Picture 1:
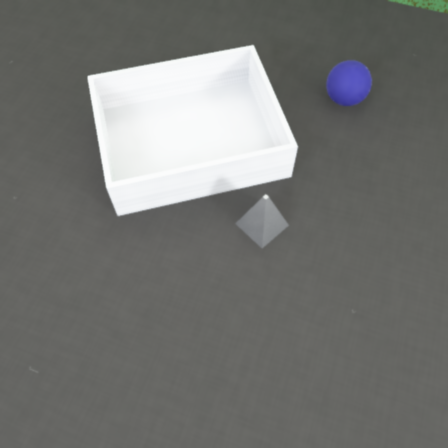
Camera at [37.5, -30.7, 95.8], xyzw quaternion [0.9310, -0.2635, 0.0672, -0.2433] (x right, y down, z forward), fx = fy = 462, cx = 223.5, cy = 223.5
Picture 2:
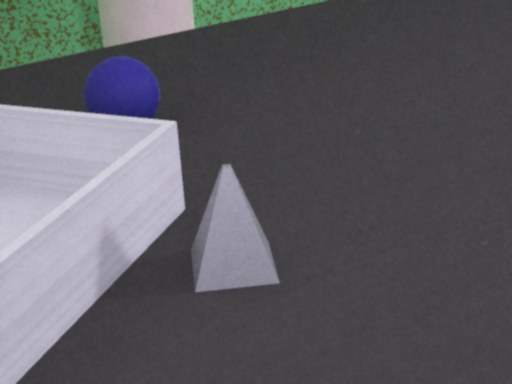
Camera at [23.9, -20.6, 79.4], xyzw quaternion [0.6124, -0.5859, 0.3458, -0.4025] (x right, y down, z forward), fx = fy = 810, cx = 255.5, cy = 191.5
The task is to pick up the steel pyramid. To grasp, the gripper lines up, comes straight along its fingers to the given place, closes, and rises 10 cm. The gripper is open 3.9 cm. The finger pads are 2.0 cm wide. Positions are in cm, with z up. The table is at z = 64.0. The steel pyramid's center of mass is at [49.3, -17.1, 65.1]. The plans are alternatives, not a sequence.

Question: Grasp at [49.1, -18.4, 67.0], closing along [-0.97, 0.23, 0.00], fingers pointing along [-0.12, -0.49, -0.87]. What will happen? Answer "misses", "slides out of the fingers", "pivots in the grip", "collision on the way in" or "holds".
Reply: slides out of the fingers

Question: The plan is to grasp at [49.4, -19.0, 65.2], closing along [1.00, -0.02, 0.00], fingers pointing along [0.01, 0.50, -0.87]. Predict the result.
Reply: The fingers miss it, and close on air.
